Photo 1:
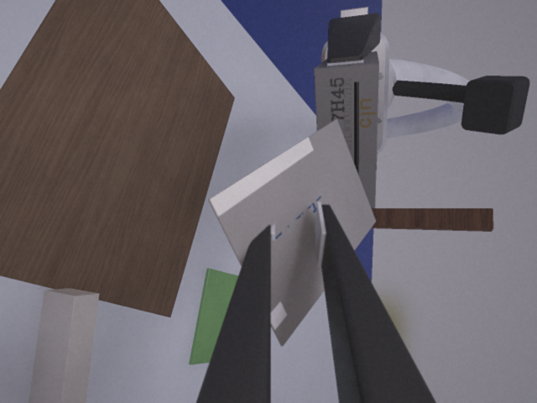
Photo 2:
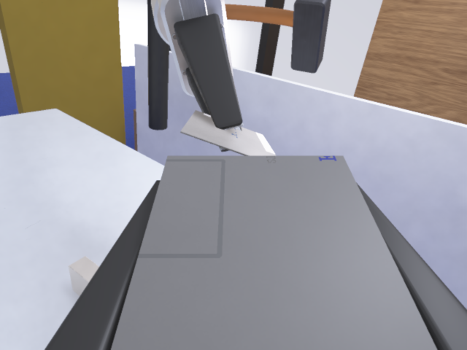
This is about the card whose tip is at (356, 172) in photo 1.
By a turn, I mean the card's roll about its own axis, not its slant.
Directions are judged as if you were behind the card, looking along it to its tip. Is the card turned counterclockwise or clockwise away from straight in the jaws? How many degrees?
counterclockwise, 29°
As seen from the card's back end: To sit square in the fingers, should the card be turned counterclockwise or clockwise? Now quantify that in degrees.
clockwise, 29°
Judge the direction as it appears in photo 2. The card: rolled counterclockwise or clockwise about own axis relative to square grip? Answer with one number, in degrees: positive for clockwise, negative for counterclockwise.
29
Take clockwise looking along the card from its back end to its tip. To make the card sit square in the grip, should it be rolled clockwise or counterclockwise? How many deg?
clockwise, 29°
